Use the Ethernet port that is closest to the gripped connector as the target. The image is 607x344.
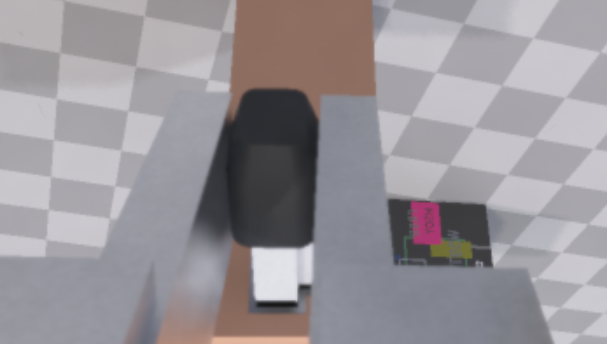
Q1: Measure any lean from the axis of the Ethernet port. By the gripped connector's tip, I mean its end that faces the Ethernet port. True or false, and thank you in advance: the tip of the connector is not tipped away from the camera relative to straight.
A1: True
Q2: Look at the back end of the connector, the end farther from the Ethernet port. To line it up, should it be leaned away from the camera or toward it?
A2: Toward it
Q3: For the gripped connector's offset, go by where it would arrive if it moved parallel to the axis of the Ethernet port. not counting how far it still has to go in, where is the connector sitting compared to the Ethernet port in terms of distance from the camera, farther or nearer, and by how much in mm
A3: nearer, 1 mm
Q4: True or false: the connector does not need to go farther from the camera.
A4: False
